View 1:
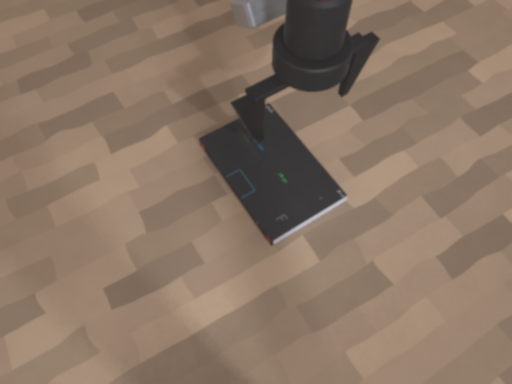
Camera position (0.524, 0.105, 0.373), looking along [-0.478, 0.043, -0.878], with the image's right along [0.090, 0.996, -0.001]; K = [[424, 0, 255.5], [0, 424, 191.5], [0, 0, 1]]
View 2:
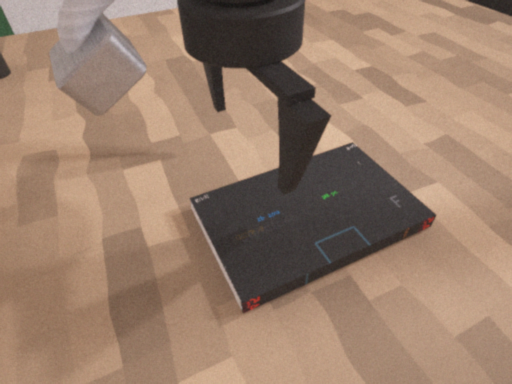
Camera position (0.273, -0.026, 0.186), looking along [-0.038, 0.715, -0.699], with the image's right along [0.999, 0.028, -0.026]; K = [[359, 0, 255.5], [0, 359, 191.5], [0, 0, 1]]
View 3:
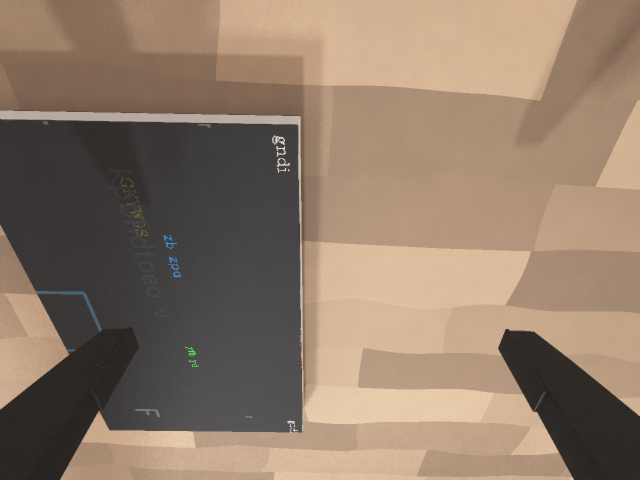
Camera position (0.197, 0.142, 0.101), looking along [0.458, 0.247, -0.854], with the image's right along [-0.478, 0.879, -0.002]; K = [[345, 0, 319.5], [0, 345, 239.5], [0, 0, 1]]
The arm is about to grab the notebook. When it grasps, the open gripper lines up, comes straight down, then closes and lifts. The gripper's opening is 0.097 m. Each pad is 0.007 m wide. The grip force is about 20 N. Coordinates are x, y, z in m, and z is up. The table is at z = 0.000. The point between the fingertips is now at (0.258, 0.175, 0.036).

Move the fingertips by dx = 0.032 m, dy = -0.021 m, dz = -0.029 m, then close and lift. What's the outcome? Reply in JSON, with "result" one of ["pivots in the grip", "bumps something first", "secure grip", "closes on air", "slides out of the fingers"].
{"result": "bumps something first"}
